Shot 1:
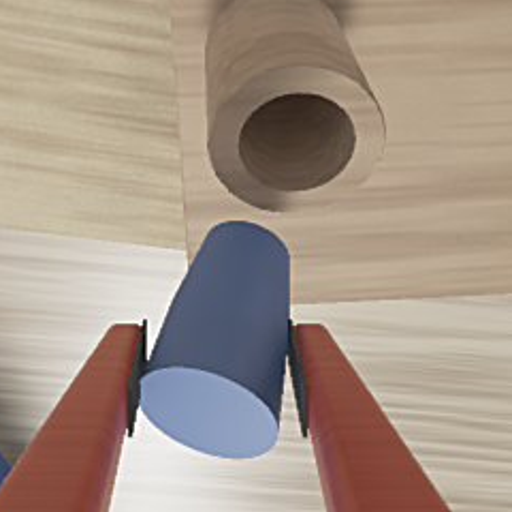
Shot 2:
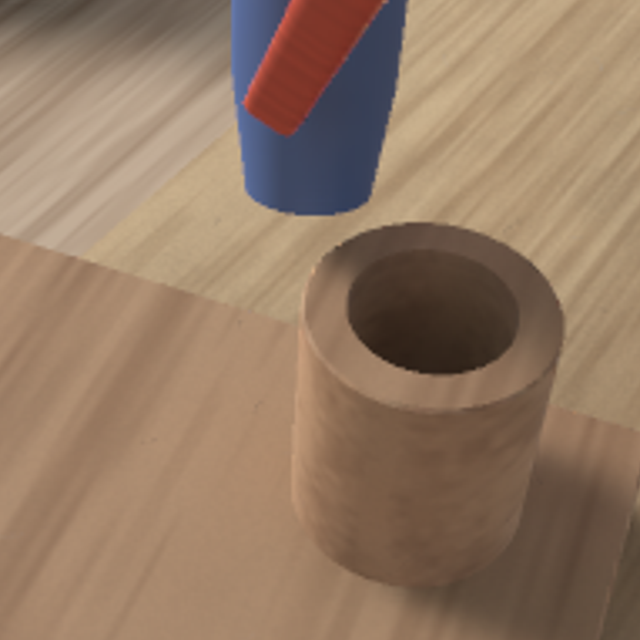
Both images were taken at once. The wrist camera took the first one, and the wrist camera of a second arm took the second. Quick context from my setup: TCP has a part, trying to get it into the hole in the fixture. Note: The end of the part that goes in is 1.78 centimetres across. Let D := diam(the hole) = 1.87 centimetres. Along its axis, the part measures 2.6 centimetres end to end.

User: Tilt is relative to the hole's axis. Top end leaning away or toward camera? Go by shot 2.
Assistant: away
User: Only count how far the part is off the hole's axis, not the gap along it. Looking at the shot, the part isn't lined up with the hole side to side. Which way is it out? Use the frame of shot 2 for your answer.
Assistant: Left
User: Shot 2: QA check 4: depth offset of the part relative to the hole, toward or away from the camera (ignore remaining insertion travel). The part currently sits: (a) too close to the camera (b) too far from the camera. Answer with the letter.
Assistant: b
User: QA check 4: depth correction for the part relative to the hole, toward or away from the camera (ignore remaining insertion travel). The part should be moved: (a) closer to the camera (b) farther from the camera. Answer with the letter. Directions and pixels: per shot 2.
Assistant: a
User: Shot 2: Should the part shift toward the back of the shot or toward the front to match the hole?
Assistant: Toward the front
